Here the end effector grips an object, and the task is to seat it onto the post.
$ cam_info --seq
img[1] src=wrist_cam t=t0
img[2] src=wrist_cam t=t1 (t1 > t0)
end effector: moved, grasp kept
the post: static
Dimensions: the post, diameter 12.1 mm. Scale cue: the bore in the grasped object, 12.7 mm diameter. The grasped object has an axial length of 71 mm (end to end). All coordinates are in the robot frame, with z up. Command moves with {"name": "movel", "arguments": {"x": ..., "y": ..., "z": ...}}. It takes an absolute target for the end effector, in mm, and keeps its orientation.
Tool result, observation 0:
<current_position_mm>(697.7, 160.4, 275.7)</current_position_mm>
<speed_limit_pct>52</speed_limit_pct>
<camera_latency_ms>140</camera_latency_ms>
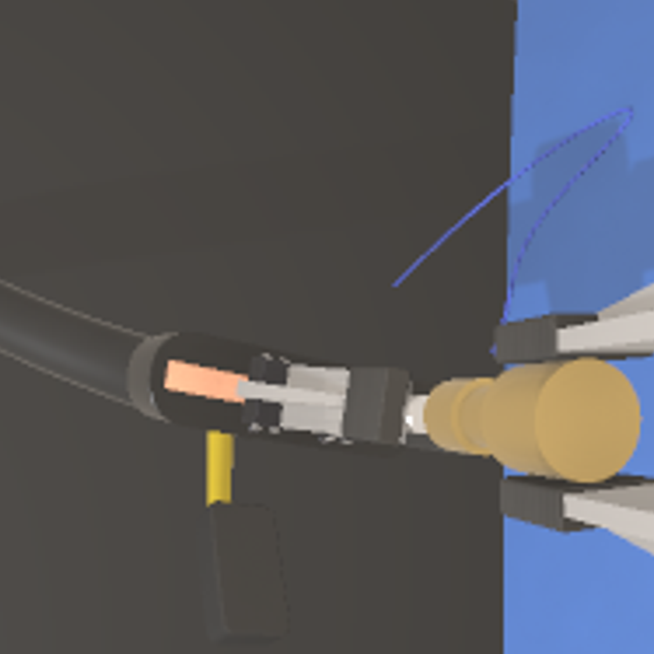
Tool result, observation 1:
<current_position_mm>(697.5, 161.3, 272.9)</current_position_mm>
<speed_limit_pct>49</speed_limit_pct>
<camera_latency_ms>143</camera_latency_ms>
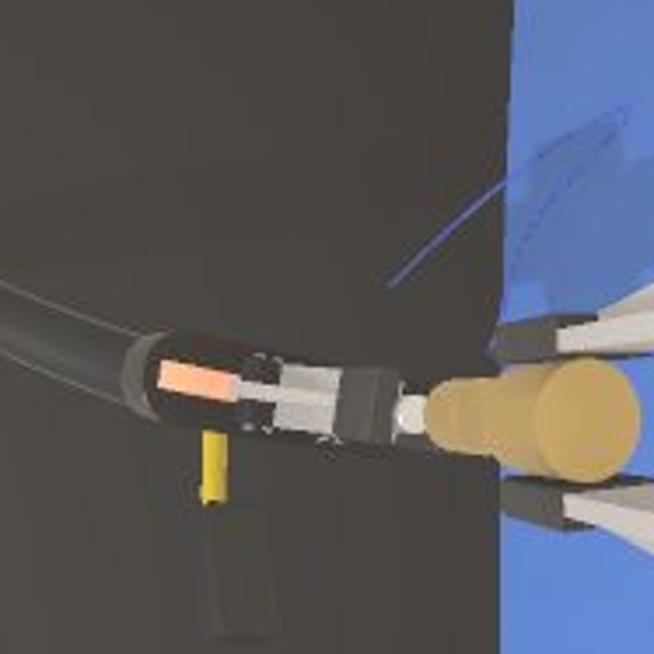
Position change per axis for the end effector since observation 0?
(-0.2, 0.9, -2.8)
